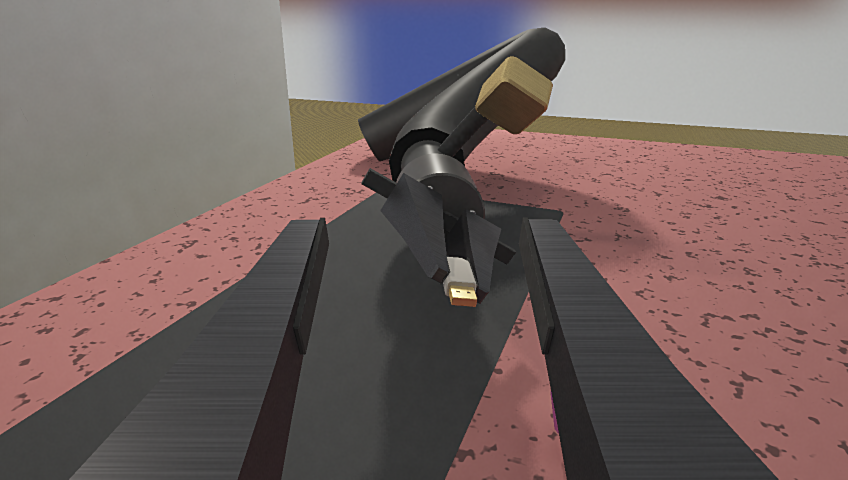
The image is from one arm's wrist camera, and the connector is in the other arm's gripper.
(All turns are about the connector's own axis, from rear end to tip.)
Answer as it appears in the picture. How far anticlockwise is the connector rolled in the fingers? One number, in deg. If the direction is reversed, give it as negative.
24

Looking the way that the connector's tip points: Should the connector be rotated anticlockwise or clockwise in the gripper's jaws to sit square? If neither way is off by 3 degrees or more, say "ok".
Anticlockwise

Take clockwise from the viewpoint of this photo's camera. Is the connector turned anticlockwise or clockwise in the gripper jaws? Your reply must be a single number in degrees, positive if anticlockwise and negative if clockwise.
24

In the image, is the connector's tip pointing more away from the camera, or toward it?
Toward

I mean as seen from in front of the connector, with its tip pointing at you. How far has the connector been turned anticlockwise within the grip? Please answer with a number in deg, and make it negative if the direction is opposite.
24
